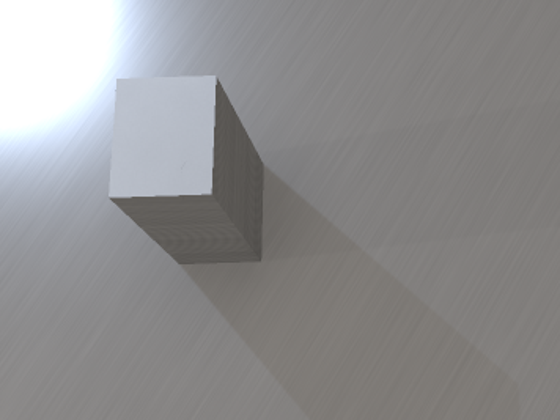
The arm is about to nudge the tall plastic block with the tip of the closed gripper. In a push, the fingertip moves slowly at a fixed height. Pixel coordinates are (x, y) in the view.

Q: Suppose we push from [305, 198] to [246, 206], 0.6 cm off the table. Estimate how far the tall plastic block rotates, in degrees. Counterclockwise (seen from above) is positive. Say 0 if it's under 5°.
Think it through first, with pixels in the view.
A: In the view, it goes mostly left.
The center of mass is at [196, 178]. Projected to the push's height, it's at [219, 210].
The push's line passes through the center of mass.
Pushing left, through the center of mass, slides it with almost no turn.
Answer: 0
